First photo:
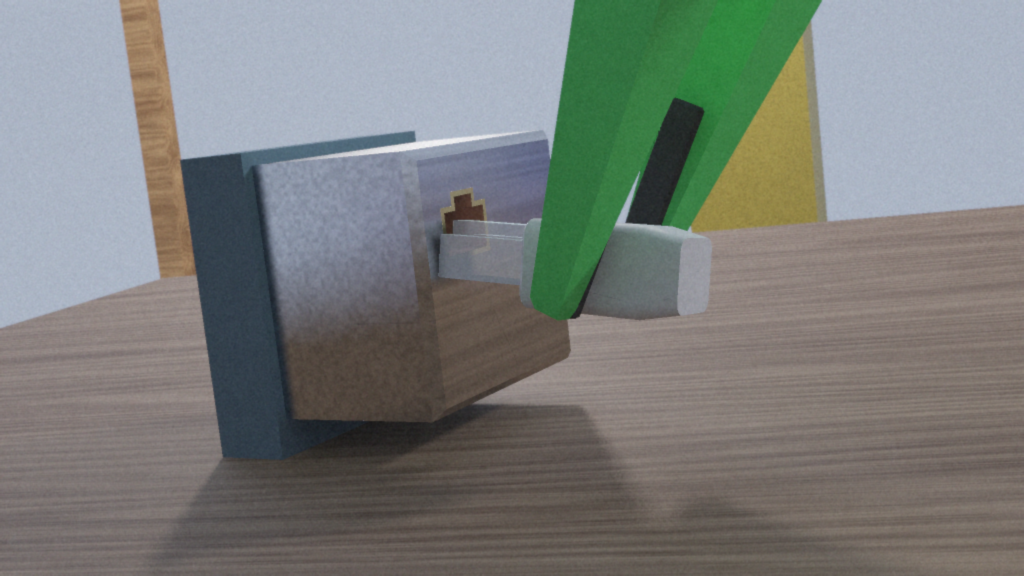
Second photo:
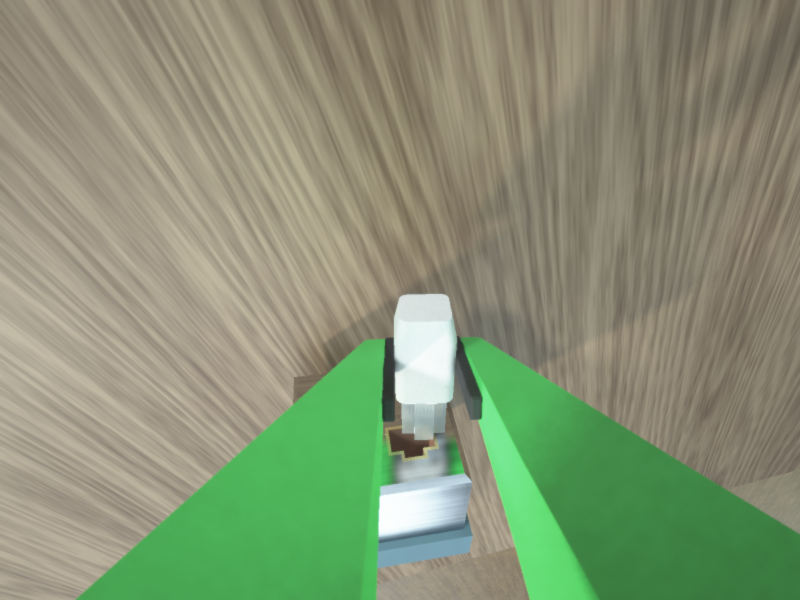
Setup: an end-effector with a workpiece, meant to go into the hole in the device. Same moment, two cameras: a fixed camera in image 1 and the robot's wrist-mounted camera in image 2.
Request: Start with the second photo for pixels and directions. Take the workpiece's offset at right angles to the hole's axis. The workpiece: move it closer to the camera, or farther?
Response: Closer
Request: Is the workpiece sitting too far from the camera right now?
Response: Yes
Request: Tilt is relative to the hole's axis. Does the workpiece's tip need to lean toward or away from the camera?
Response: It needs to lean away from the camera.
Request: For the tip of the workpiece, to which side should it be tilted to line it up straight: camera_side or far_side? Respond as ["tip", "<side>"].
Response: ["tip", "far_side"]
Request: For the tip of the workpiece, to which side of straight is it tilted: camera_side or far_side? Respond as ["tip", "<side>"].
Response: ["tip", "camera_side"]
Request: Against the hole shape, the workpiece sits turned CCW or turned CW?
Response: CW
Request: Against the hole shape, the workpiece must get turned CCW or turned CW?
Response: CCW
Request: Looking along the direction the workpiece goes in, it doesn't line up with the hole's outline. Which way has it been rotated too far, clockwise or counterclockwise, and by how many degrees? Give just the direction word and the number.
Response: clockwise 8
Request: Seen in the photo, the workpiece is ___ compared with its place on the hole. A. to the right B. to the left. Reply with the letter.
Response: A
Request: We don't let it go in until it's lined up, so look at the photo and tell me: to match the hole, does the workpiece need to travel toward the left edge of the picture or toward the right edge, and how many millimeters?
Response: Toward the left edge, 3.1 mm
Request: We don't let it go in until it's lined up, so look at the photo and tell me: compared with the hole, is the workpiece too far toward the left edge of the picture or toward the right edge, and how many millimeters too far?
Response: Toward the right edge, 3.1 mm
